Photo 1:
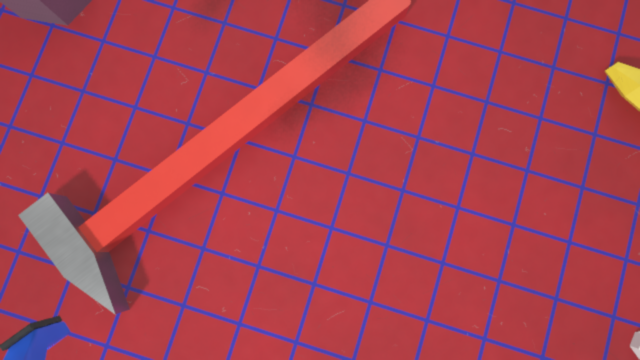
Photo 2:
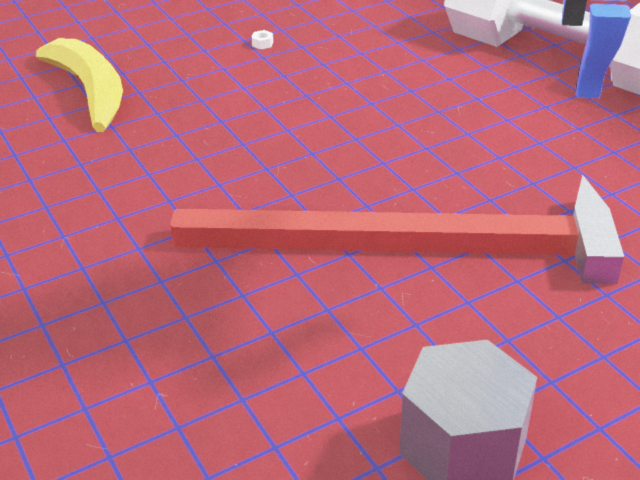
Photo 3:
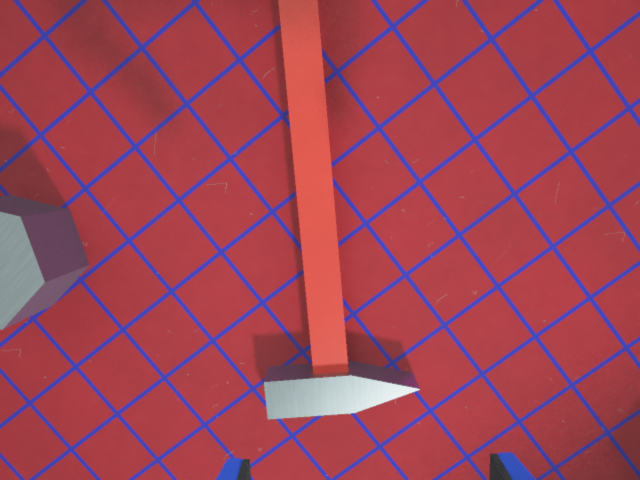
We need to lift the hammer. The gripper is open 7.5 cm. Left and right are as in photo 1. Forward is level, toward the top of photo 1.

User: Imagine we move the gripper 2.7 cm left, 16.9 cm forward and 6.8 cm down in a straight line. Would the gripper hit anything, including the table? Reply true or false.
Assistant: false
